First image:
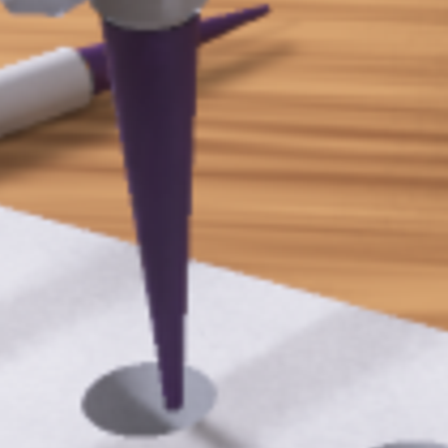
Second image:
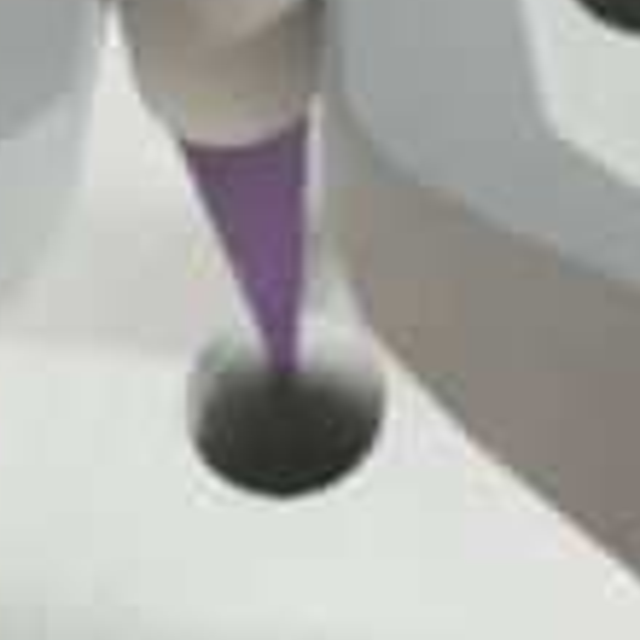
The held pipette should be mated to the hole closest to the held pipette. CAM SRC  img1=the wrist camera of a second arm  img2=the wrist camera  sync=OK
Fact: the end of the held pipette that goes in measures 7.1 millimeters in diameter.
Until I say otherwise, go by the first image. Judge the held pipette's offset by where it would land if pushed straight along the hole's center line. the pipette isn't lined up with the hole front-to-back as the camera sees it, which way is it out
forward, toward the camera

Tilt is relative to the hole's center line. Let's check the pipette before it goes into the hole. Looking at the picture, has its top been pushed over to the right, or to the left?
Right

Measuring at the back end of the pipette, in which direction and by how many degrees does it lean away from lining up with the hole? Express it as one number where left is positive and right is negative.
-2°

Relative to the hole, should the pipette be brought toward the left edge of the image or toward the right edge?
It should be brought toward the left edge.
